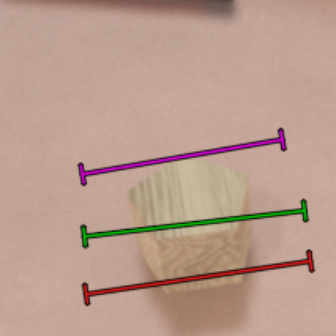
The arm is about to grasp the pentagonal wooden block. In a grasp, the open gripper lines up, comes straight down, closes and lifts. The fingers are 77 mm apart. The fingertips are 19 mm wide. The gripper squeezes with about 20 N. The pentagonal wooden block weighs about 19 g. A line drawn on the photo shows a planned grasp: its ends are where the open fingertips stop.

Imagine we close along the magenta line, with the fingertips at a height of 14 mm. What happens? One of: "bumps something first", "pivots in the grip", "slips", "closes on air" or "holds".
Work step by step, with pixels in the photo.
Open fingertips: [82, 174] and [282, 139]
Way in: clear.
Between the pads: nothing. They close 5 mm to the side of it.
Answer: closes on air
